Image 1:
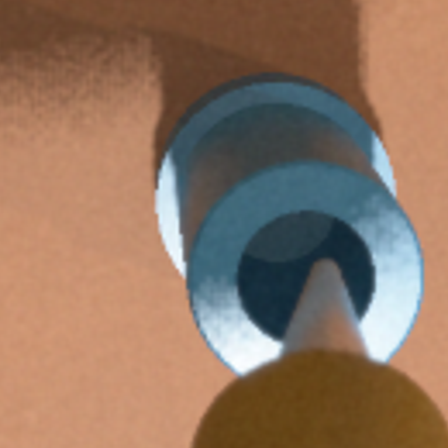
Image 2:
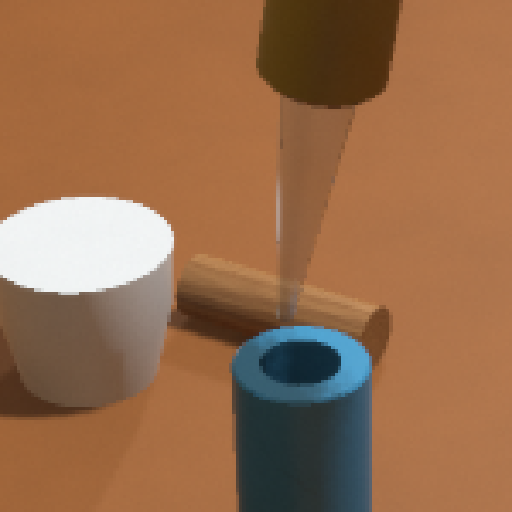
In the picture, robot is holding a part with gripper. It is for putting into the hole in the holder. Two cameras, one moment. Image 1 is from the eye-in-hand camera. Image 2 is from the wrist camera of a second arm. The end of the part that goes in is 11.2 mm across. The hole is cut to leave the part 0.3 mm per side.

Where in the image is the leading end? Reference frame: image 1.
(325, 272)
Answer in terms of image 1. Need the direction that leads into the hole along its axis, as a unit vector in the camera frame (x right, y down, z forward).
[-0.11, -0.24, 0.96]
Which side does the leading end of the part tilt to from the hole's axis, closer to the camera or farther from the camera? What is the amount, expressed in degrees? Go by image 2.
4° farther
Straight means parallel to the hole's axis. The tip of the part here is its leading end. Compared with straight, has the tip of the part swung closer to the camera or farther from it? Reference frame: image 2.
farther
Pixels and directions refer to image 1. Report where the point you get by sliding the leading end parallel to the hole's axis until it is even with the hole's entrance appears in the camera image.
(318, 256)
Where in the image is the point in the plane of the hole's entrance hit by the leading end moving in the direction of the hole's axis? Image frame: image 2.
(286, 359)
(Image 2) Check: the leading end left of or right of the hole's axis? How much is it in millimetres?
2.1 mm left
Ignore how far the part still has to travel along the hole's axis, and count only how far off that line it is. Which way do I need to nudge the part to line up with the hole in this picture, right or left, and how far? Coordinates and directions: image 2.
Right, 2.1 mm
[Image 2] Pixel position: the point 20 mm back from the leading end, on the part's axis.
(302, 202)
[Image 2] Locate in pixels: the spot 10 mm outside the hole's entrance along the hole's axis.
(299, 304)
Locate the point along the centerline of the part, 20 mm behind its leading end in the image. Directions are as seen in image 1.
(324, 359)
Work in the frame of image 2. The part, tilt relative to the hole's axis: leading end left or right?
left
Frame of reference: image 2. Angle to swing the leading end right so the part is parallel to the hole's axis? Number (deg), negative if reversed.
8
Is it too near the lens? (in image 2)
No
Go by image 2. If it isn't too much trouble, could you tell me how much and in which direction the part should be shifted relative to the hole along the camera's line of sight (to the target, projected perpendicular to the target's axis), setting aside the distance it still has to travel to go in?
0.8 mm toward the camera
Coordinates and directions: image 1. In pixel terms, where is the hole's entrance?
(306, 280)
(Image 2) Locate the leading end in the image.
(285, 317)
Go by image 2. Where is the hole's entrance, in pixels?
(300, 362)
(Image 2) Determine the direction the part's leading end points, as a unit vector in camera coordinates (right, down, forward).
[-0.10, 0.82, 0.57]
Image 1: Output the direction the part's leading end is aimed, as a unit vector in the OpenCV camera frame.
[-0.02, -0.37, 0.93]
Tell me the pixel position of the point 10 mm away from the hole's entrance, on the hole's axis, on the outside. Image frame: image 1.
(315, 303)
